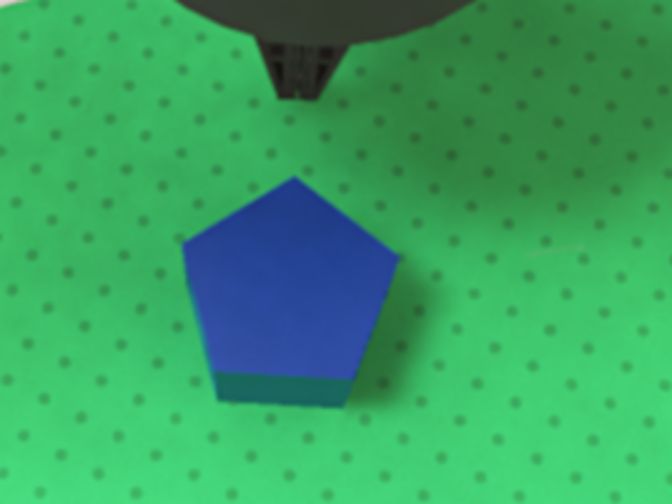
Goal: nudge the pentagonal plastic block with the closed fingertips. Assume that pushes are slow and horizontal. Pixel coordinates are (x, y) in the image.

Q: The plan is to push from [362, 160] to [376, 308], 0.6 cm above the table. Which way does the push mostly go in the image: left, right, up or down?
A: down

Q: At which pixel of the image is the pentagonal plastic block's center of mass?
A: [286, 303]

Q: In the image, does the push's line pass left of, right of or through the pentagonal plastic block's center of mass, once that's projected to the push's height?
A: Right of it

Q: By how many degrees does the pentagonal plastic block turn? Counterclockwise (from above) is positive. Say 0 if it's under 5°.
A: -29
